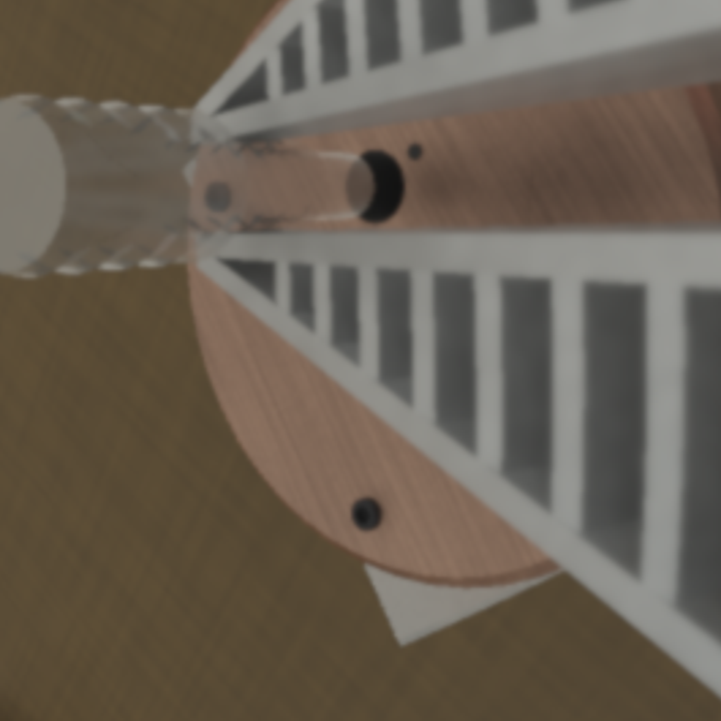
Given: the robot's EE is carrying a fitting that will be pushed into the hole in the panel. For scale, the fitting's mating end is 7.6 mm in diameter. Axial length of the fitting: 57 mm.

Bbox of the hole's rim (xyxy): [347, 151, 403, 221]
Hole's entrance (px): (375, 186)
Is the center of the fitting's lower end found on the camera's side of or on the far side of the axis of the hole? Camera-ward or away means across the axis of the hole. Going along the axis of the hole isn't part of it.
Camera's side
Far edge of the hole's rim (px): (347, 186)
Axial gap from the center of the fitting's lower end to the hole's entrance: 9 mm
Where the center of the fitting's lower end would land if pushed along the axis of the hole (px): (389, 186)
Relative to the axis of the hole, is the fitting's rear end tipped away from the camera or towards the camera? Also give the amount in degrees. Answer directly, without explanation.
Towards, 11 degrees
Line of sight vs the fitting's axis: 27 degrees
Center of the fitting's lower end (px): (346, 185)
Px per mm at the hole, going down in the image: 8.2
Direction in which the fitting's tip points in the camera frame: [0.62, -0.01, 0.78]
